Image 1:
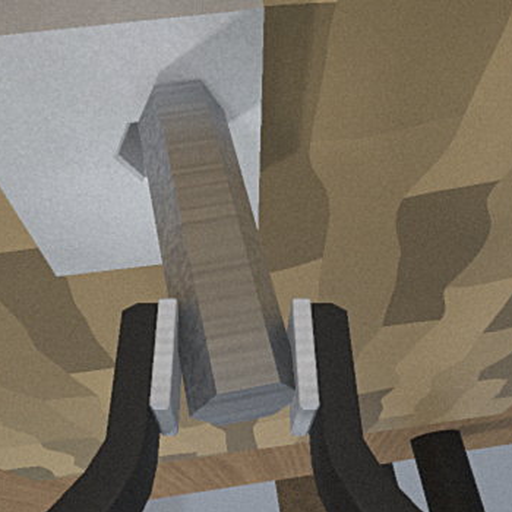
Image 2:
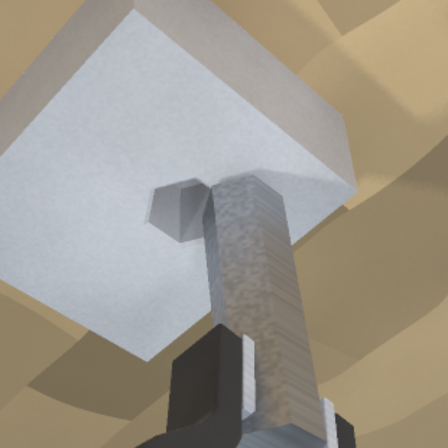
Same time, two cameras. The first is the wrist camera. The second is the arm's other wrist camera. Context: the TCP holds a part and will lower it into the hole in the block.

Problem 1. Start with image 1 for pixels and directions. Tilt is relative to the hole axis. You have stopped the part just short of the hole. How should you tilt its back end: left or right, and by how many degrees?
Left, 5°
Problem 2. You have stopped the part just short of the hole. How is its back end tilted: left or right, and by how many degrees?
Right, 5°
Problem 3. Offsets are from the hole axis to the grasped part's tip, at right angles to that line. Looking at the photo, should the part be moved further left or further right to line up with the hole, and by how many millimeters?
Further left, 4 mm
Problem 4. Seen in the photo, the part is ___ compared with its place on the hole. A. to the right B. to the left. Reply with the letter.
A
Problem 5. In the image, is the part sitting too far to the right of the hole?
Yes
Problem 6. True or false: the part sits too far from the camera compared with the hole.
False
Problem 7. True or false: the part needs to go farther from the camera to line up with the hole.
True
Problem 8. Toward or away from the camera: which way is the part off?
Toward the camera
